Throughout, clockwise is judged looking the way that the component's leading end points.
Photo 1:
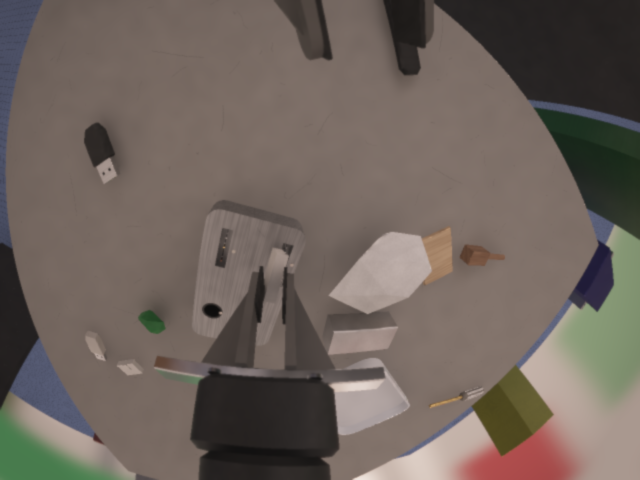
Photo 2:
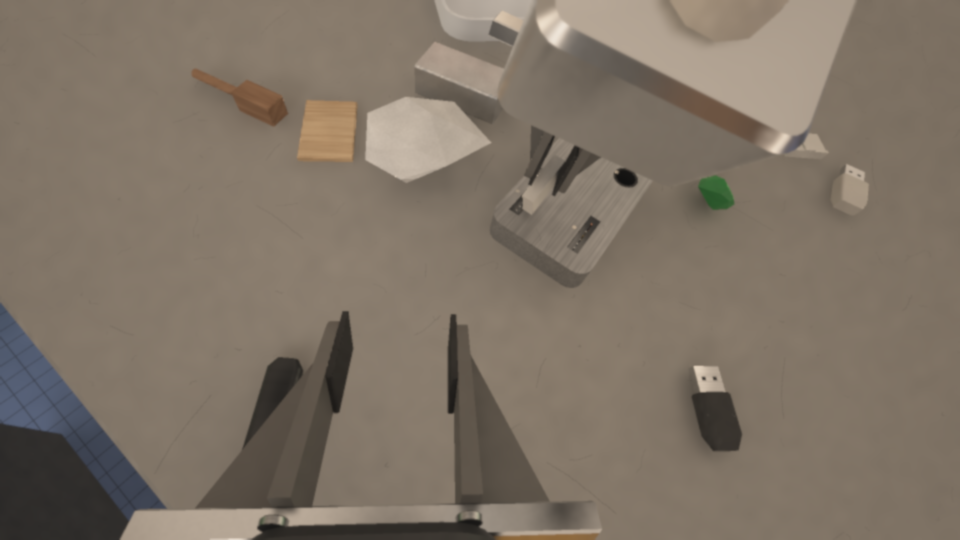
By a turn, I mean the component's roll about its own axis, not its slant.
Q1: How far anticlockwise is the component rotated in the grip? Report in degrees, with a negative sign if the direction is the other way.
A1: -14.5
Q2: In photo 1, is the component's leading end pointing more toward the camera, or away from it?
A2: away
